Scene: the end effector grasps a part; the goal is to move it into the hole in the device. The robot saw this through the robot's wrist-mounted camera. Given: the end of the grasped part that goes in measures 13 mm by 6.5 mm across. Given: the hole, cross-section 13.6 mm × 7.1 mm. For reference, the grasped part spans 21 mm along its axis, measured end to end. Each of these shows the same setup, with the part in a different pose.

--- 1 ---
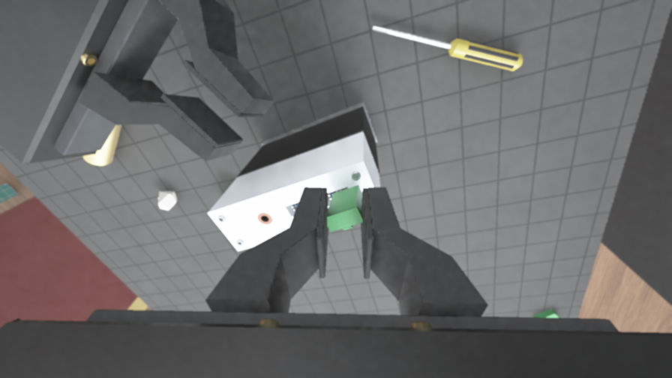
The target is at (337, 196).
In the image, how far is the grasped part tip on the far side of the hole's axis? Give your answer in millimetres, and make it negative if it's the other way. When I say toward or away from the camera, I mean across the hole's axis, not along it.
-3
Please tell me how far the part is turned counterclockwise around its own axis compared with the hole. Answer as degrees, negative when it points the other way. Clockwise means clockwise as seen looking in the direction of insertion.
3
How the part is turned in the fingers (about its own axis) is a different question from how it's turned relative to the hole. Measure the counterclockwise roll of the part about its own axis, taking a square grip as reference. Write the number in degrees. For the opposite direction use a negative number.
24
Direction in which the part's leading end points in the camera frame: [0.13, -0.45, 0.88]

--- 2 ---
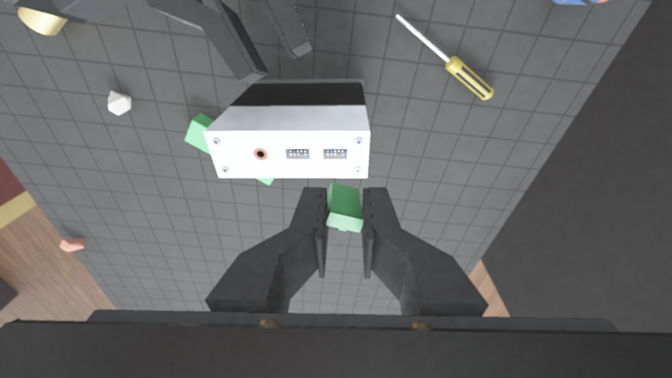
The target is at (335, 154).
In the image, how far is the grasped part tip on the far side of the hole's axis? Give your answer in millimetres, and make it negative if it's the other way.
3
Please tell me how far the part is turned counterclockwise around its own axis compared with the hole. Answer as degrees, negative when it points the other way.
-19
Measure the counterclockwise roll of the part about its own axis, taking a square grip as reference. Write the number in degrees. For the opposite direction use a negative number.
-19
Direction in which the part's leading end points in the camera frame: [-0.02, -0.59, 0.81]

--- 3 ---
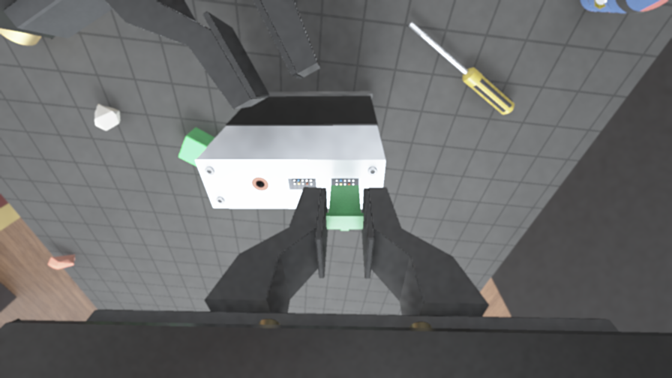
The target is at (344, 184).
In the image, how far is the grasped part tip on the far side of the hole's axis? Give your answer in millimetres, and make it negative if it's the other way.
0
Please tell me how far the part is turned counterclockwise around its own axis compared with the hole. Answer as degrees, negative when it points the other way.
0
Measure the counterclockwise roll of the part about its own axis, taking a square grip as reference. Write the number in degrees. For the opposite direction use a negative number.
0
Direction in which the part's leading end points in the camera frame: [0.03, -0.59, 0.80]

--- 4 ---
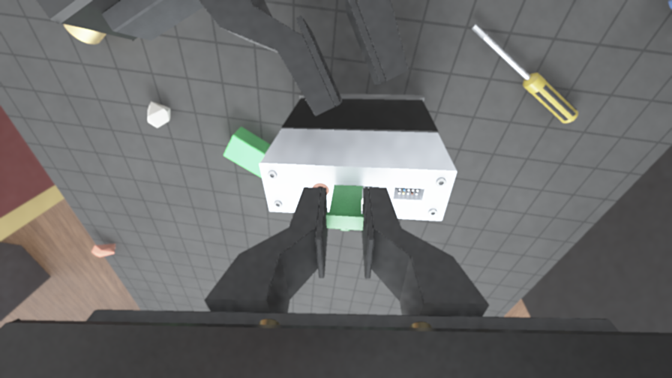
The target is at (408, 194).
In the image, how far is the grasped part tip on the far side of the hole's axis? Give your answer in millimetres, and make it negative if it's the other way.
-5
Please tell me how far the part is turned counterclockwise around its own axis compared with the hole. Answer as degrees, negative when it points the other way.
0
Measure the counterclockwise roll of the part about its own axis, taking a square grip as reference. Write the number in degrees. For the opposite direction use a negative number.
0
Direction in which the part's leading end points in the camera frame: [0.10, -0.60, 0.80]

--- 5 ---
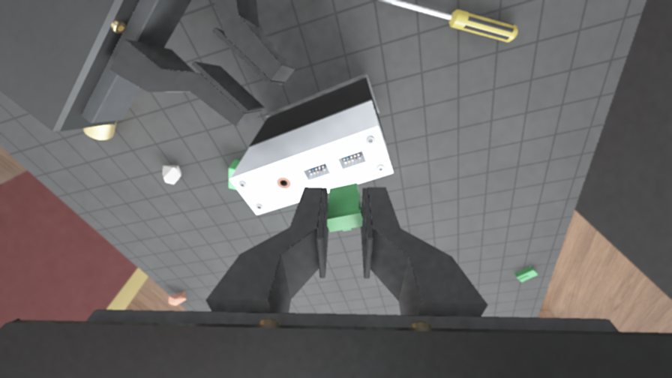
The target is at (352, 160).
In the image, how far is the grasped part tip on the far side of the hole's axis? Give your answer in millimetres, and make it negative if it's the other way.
3
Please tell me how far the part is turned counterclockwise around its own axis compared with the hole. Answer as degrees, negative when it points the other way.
-6
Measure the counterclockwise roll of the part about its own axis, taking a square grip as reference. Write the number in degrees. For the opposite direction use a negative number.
15
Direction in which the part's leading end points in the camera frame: [0.03, -0.59, 0.80]

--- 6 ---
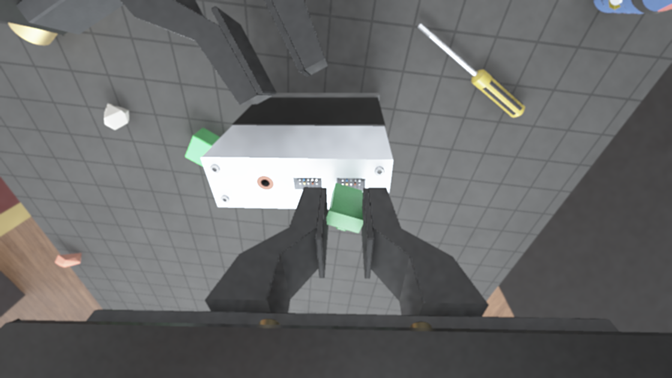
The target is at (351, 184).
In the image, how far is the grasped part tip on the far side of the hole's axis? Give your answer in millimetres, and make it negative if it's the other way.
2
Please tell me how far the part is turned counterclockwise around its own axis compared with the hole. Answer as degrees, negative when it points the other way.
-17
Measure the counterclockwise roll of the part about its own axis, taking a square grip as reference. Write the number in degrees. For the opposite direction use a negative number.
-17
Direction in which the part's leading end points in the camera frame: [0.08, -0.56, 0.83]

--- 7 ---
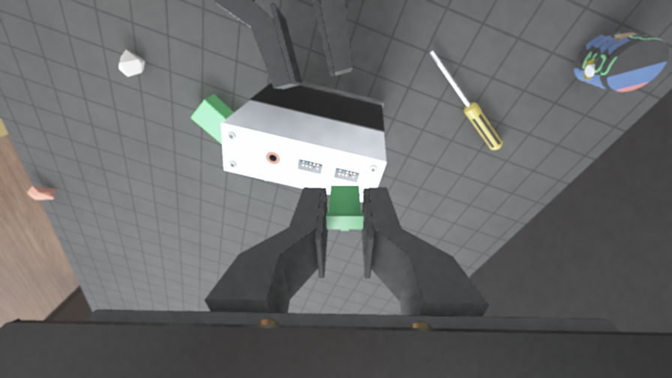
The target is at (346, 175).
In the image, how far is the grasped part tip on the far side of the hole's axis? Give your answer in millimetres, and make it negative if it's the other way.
-6
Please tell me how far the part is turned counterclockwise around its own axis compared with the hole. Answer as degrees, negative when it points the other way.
12
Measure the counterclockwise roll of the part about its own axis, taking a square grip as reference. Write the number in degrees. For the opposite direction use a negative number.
0
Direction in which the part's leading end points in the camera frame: [0.03, -0.59, 0.80]

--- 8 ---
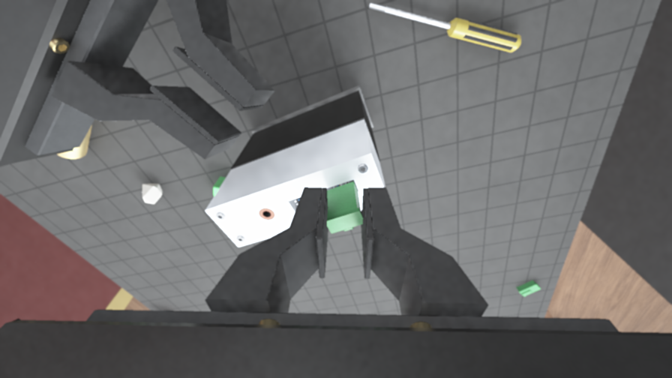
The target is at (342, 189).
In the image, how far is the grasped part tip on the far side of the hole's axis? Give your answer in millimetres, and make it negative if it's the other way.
0
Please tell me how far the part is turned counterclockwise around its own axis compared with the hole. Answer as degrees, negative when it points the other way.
0
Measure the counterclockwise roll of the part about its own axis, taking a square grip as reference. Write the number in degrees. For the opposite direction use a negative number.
21
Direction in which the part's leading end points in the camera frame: [-0.03, -0.58, 0.81]
